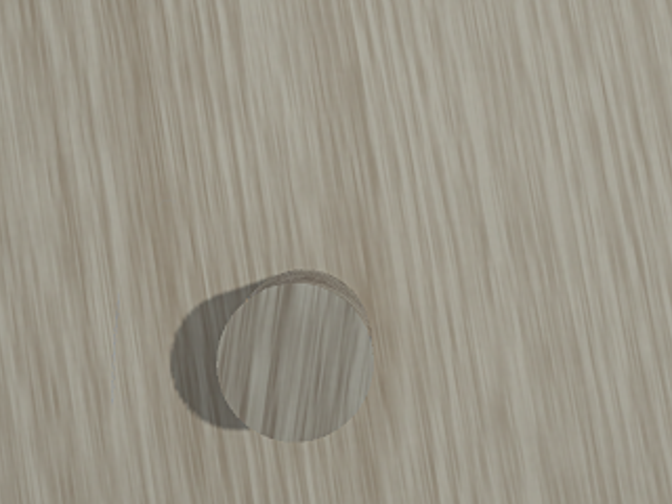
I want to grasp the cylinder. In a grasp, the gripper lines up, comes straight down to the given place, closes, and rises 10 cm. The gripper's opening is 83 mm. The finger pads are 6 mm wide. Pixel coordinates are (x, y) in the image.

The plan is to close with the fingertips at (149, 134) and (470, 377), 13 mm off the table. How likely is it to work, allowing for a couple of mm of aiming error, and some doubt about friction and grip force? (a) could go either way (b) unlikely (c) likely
b
